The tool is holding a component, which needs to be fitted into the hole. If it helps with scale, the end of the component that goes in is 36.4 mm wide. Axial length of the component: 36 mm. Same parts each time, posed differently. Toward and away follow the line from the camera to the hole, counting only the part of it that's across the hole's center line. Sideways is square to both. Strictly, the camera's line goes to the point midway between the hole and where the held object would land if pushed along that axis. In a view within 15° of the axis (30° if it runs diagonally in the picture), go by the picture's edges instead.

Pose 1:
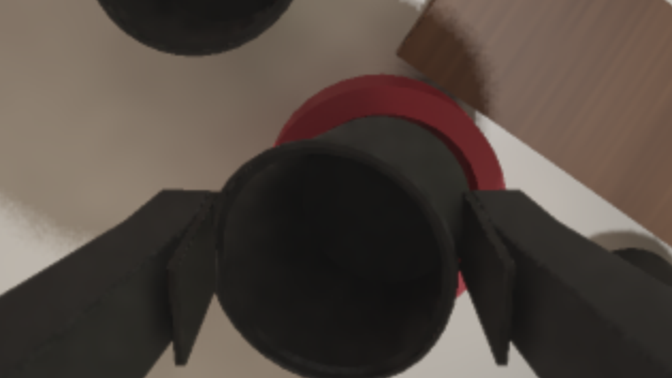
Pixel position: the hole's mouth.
(383, 210)

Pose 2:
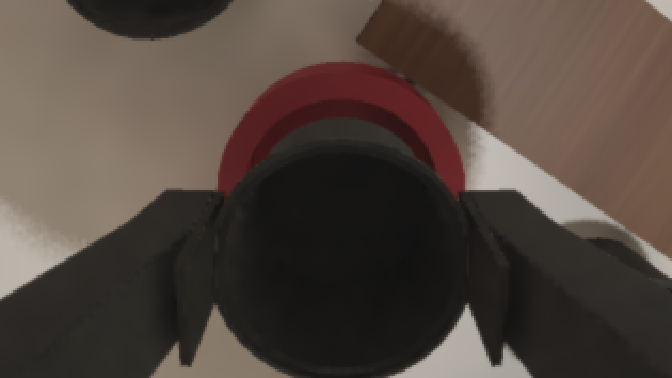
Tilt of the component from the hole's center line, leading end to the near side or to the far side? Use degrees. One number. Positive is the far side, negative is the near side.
0
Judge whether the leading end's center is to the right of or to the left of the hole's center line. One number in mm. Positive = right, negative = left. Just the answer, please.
0
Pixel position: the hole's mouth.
(341, 196)

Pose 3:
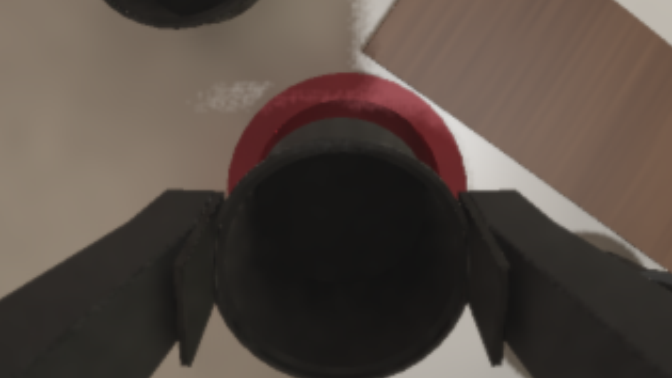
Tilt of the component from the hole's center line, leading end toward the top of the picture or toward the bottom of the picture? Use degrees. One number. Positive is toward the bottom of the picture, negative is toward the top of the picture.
-7
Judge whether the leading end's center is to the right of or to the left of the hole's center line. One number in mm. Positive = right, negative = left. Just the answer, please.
-1
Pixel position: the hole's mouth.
(347, 194)

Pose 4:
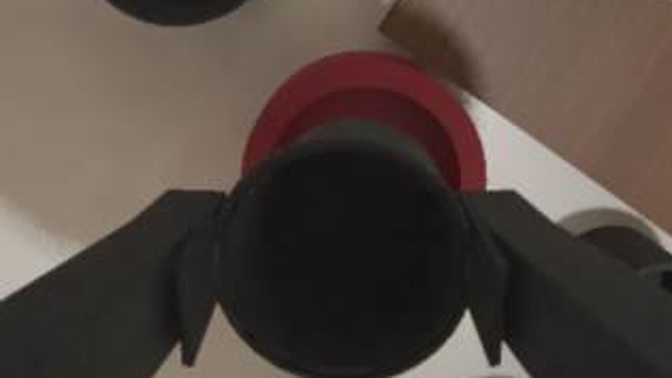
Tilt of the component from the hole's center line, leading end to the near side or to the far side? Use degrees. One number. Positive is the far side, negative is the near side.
1
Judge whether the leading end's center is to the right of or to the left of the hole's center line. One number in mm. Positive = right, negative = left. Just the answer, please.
-2
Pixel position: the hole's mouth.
(364, 182)

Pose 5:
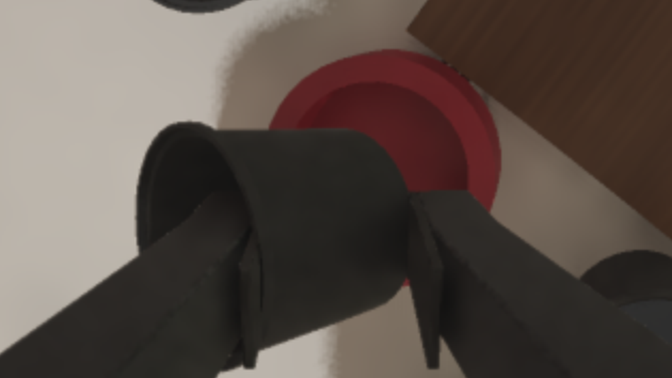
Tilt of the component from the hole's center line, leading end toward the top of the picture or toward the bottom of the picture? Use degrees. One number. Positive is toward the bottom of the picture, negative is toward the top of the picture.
3
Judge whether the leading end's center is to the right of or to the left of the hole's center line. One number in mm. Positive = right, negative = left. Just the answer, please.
0
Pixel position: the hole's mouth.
(374, 175)

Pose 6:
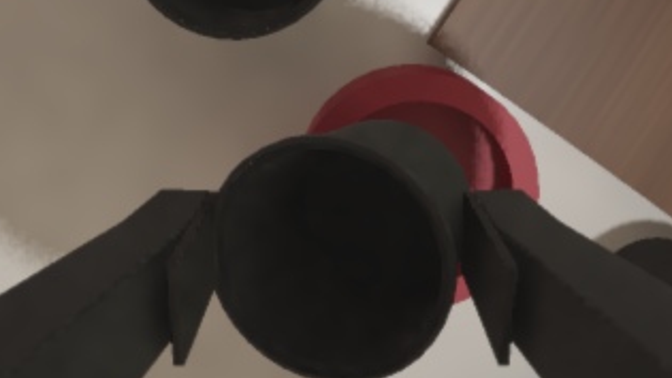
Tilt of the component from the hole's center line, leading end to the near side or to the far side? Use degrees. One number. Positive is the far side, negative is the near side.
6
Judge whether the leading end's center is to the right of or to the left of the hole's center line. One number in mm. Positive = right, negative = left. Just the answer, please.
-7
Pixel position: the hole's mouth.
(417, 198)

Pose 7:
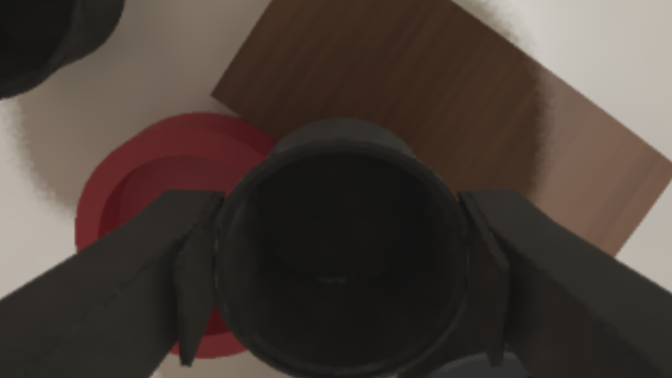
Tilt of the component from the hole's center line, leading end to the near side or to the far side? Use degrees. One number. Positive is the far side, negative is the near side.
1
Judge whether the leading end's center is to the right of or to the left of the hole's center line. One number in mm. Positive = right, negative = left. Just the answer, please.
26
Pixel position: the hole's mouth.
(189, 249)
